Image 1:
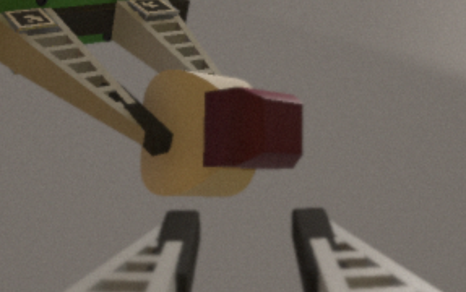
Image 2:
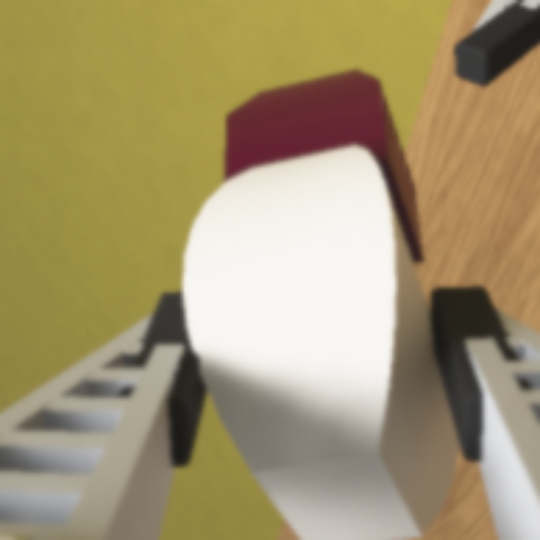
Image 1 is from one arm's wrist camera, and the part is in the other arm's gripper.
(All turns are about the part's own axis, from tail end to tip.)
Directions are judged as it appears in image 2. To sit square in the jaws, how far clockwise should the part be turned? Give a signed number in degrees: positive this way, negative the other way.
+15.1
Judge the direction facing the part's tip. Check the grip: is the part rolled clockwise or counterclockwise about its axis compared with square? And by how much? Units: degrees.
clockwise, 15.1 degrees
